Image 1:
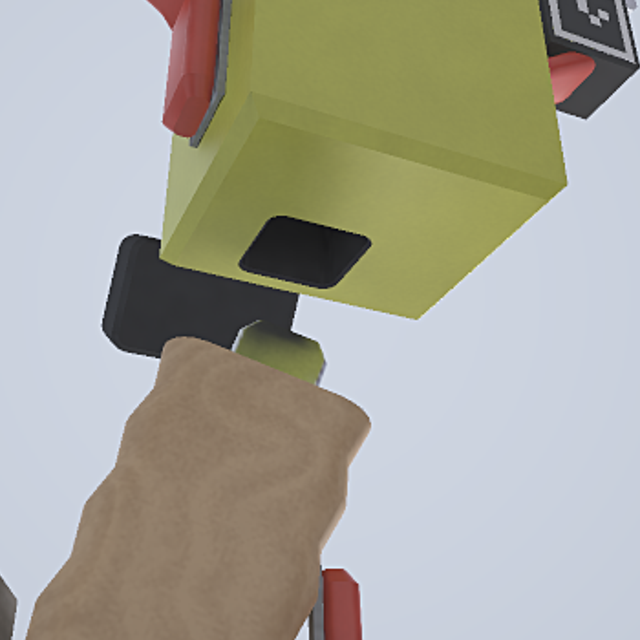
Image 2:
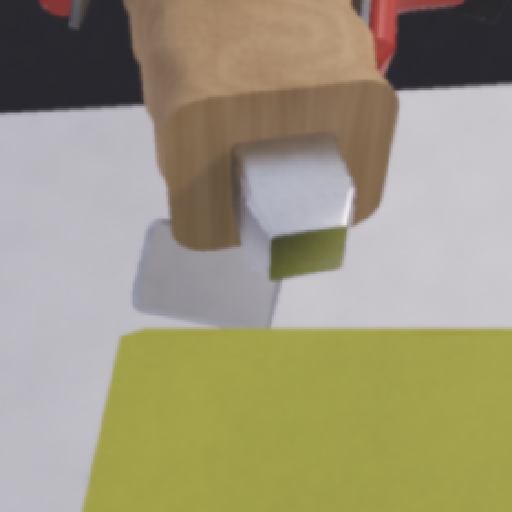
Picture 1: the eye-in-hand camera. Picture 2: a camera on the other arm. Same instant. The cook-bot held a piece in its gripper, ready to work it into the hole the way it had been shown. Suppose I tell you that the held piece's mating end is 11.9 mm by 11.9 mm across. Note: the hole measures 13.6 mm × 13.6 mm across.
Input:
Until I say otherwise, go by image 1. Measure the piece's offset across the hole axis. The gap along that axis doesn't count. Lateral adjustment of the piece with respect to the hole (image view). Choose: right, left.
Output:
Right
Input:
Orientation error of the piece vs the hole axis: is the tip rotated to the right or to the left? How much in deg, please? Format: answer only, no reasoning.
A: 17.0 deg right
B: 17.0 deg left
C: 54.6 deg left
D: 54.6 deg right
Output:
A
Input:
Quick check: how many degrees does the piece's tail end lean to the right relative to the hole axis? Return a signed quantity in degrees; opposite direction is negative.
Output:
-17.0
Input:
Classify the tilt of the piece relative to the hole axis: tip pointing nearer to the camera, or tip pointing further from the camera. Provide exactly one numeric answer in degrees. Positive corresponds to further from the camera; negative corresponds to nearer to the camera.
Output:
8.3
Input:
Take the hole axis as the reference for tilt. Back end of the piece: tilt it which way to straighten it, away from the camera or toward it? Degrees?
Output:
Away from the camera, 8.3°
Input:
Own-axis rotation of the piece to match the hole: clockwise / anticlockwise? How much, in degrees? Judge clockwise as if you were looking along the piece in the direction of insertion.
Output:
10.9 deg clockwise
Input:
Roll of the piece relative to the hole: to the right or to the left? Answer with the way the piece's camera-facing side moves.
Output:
Left
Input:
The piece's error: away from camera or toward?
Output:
Away from the camera.
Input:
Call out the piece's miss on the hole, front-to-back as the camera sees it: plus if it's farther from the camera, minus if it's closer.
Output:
+6.3 mm
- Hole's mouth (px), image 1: (303, 254)
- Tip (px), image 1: (283, 347)
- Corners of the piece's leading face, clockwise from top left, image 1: (260, 318), (320, 342), (306, 375), (248, 351)
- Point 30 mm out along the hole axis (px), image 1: (300, 470)
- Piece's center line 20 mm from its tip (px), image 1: (231, 475)
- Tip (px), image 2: (307, 253)
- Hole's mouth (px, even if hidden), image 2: (306, 368)
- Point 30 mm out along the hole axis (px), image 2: (326, 152)
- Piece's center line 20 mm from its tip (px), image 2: (268, 122)
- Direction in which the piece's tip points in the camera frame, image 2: [0.32, 0.78, -0.54]
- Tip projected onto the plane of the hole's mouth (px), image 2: (299, 340)
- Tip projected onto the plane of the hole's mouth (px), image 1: (285, 278)
